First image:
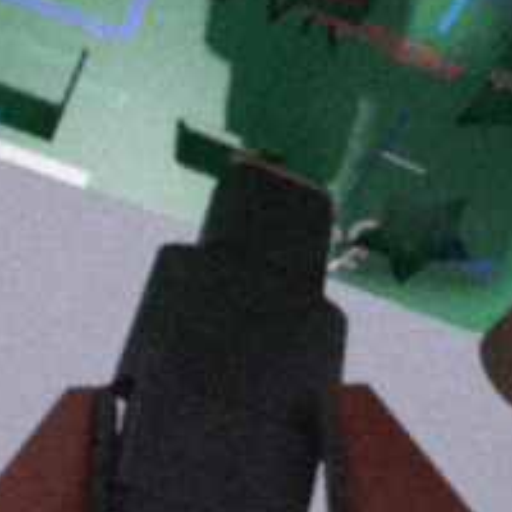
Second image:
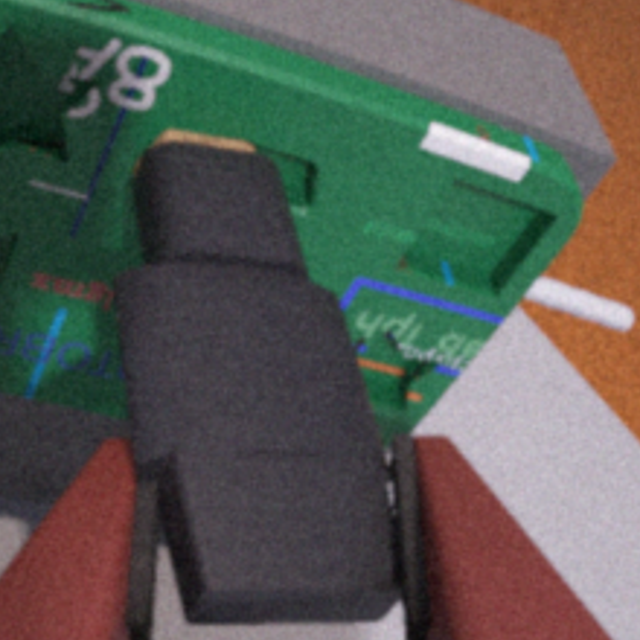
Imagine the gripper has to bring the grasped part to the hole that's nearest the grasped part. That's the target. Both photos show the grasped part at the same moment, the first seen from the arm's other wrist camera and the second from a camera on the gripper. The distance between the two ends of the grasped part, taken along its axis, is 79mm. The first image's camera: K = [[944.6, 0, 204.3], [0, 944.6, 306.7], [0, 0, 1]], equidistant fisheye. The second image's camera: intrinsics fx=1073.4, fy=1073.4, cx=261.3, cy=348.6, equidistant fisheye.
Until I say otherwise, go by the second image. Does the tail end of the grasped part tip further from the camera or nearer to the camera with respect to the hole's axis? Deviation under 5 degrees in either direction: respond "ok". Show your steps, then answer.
Tip at [200, 156]
50 mm back along its center line: [255, 408]
If it were straight, that would be at [210, 399]
The difference has a component of 14.1 px further from the camera
At about 4.98 px/mm, that's 14.1 / 4.98 = 2.8 mm
Its tail end leans asin(2.8 / 50) = 3° that way, so its tip points nearer to the camera
=> ok
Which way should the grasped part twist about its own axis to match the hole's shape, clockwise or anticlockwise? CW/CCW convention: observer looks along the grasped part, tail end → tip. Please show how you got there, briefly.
Across its tip, its midline runs from [143, 147] to [255, 165]
Matched to the hole, that would run from [145, 145] to [254, 168]
So it's rolled about 4° anticlockwise
=> Clockwise
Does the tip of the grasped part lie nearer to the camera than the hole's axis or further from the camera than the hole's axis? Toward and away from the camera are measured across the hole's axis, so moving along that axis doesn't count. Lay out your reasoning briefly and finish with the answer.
The second image: tip at [200, 156], hole at [261, 175]
The first image: tip at [275, 187], hole at [224, 157]
Let g be the gap along the axis, d the offset away from the second image's camera, and s the offset to the right in the second image
s ≈ -9.6 mm
In the second image it looks -4.0 mm out along the axis: 0.63 g + 0.78 d + 0.03 s = -4.0
In the first image it looks 4.8 mm out along the axis: 0.58 g - 0.81 d + 0.08 s = 4.8
Solving: g = 1.4 mm, d = -5.9 mm
=> Nearer
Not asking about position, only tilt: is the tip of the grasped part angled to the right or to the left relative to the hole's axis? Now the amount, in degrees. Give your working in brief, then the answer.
Tip at [200, 156]
50 mm back along its center line: [255, 408]
If it were straight, that would be at [210, 399]
The difference has a component of 43.5 px to the right
At about 7.86 px/mm, that's 43.5 / 7.86 = 5.5 mm
Its tail end leans asin(5.5 / 50) = 6° that way, so its tip points to the left
=> 6 degrees left
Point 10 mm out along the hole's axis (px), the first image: [222, 190]
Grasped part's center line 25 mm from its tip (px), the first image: [258, 269]
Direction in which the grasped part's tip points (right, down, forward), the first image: [0.18, -0.65, 0.74]
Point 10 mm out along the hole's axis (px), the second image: [266, 214]
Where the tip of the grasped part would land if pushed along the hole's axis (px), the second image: [200, 151]
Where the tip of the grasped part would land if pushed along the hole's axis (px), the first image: [275, 183]
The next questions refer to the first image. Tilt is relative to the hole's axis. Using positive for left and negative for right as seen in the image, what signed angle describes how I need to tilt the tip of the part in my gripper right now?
6°
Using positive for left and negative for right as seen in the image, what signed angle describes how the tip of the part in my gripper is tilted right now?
-6°
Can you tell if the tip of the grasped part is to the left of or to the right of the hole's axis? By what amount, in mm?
9.8 mm right
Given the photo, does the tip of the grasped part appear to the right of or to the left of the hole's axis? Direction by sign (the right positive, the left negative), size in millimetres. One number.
9.8
